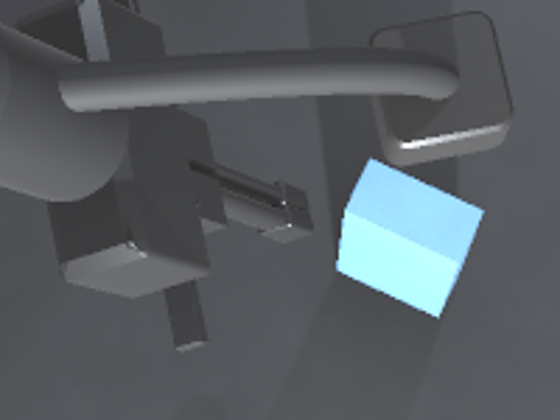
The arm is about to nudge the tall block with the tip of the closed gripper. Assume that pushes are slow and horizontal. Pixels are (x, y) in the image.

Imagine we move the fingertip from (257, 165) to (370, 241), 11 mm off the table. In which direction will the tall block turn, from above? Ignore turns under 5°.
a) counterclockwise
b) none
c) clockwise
b
